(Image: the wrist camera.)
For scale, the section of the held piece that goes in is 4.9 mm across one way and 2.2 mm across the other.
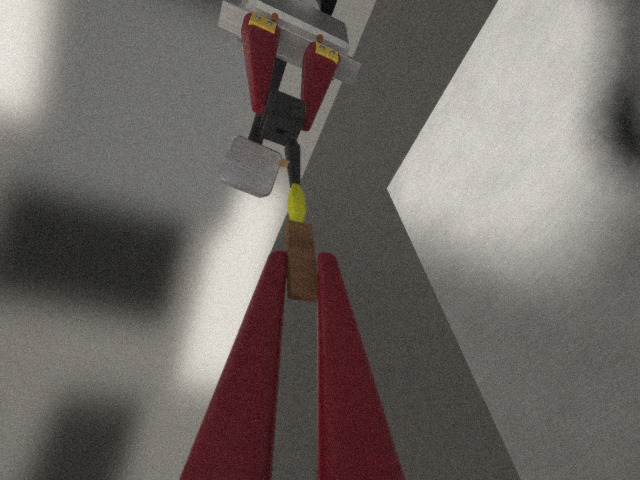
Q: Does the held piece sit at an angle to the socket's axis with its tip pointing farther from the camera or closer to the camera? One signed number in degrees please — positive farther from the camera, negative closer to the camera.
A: -1
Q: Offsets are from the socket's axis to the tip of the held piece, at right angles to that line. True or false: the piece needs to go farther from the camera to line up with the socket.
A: True
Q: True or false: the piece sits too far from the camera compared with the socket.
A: False
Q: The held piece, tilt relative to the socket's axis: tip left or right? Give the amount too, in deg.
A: 6° left
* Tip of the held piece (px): (291, 141)
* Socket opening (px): (281, 131)
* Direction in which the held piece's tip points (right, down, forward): [-0.09, -0.76, 0.65]
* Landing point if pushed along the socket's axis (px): (292, 129)
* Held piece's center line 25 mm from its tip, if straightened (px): (288, 173)
